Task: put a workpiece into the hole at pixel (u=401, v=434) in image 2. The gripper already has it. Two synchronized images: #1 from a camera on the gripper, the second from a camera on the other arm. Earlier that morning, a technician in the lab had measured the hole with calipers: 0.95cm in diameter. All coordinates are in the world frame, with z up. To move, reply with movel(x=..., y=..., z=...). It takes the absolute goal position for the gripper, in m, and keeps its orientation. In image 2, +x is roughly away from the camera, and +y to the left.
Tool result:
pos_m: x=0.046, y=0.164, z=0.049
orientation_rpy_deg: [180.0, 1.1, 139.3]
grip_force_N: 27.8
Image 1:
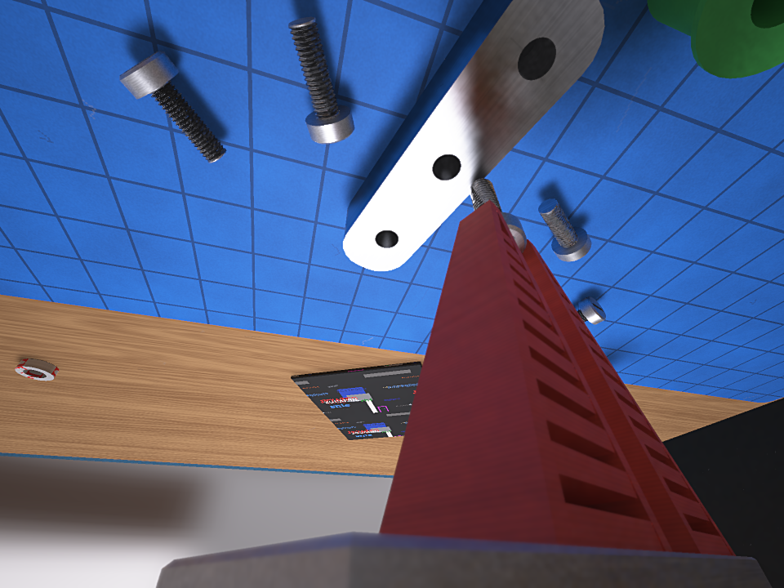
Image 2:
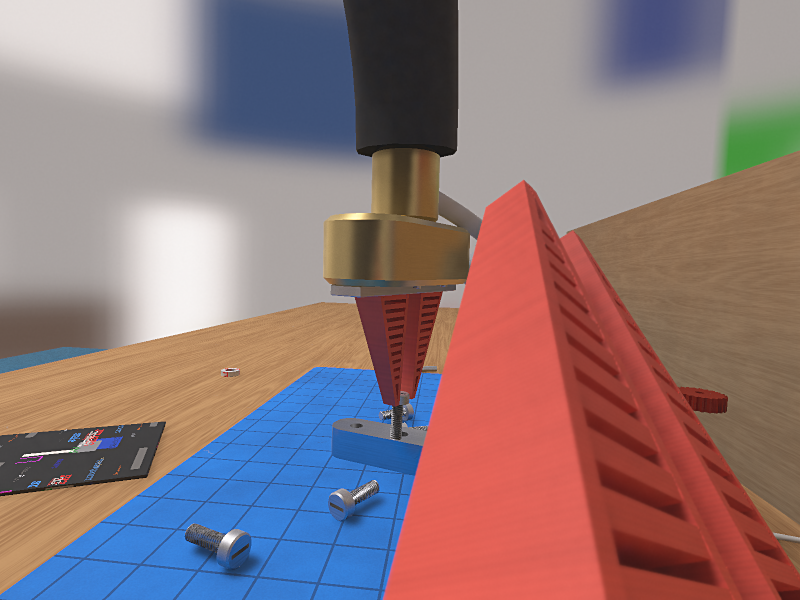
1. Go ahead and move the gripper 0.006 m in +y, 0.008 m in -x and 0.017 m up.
movel(x=0.038, y=0.170, z=0.066)
